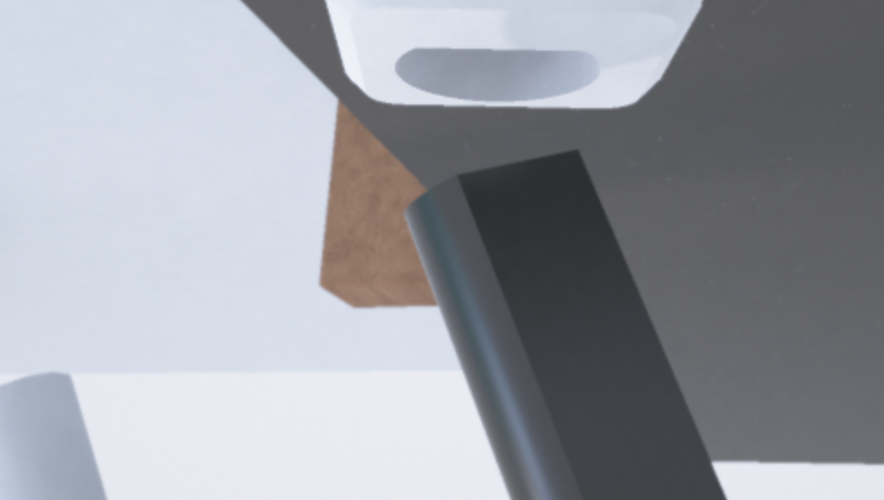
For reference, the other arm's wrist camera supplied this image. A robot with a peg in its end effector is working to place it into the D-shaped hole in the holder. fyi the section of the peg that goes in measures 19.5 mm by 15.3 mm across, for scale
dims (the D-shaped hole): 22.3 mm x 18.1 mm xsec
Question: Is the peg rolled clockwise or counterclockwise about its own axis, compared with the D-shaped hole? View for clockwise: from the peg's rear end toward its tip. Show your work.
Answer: Across its tip, its midline runs from (415, 199) to (561, 167)
Matched to the D-shaped hole, that would run from (404, 214) to (577, 150)
So it's rolled about 31° clockwise
=> clockwise
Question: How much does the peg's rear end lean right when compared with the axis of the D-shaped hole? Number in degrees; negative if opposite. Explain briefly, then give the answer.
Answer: Tip at (491, 182)
30 mm back along its center line: (604, 464)
If it were straight, that would be at (488, 485)
The difference has a component of 115.7 px right
At about 10.35 px/mm, that's 115.7 / 10.35 = 11.2 mm
Its rear end leans asin(11.2 / 30) = 22° that way, so its tip points left
=> +22
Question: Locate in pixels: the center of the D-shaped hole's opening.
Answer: (497, 71)
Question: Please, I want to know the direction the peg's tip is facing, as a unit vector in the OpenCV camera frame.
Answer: [-0.35, -0.89, 0.28]
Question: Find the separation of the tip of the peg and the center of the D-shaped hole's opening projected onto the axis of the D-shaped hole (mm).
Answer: 12.4 mm
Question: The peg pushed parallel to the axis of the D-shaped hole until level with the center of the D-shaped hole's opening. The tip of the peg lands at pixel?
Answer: (493, 69)
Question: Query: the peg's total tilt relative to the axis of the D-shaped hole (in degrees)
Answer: 22°
